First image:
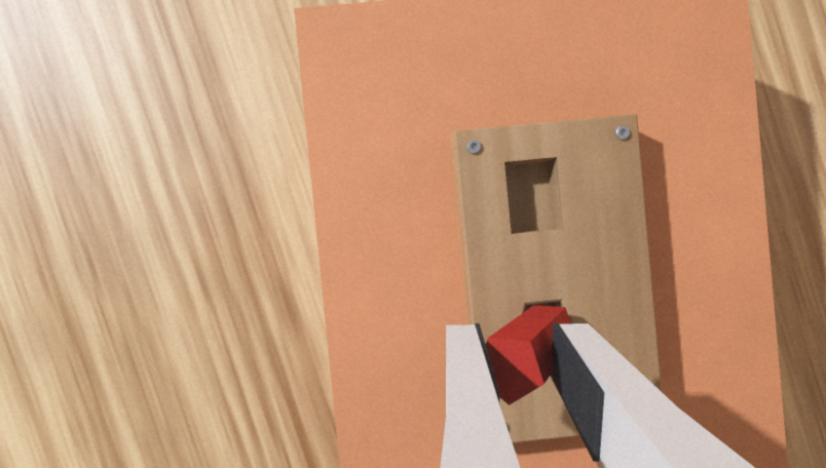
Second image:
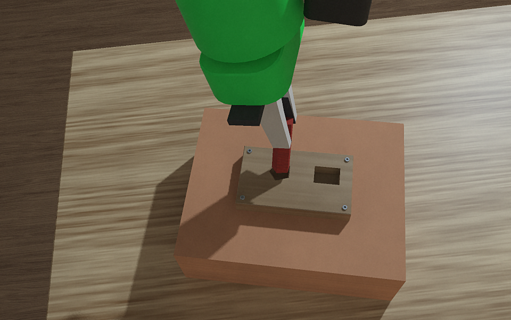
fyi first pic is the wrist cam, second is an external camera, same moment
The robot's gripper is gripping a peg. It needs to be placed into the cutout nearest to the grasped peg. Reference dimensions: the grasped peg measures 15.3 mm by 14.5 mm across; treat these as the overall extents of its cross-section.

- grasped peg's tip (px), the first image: [549, 328]
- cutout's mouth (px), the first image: [546, 327]
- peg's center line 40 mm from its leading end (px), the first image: [517, 360]
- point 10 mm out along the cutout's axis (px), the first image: [555, 333]
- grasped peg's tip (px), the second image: [280, 168]
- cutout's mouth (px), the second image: [280, 171]
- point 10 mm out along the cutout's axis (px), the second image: [280, 165]
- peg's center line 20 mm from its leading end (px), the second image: [282, 149]
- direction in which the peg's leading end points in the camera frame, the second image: [-0.03, 0.81, 0.58]
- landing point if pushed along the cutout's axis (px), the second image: [280, 170]
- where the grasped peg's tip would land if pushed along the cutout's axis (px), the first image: [545, 325]
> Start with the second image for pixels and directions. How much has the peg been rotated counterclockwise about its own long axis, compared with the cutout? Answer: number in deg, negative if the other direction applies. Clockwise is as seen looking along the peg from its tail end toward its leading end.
-5
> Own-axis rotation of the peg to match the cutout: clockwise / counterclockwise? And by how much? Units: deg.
counterclockwise, 5°
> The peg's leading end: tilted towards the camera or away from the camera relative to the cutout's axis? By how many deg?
towards, 25°
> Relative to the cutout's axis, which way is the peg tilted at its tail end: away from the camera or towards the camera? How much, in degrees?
away, 25°
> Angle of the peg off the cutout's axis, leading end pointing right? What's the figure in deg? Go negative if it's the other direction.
-4
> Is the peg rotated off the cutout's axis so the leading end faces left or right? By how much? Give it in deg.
left, 4°
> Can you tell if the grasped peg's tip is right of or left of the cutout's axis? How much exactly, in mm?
right, 1 mm
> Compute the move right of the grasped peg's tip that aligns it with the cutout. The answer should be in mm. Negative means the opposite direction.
-1
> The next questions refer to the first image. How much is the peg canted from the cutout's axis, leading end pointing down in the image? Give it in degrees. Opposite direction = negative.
-1
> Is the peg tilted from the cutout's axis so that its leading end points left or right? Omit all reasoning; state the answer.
right
